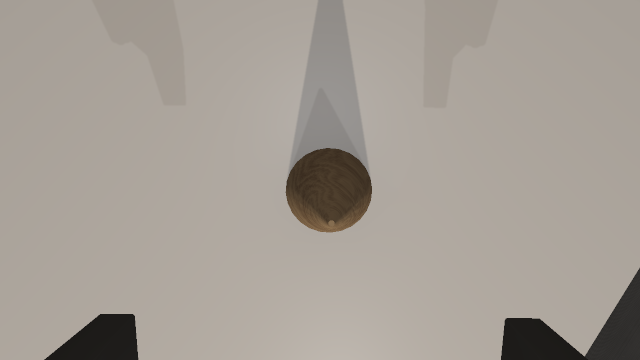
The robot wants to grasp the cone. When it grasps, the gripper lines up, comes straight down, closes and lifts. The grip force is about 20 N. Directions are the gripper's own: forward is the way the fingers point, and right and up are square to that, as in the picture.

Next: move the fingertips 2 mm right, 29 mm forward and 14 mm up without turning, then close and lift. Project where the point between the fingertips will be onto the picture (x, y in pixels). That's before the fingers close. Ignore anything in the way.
[325, 264]

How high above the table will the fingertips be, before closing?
59 mm

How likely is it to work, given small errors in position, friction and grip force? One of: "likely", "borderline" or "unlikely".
unlikely
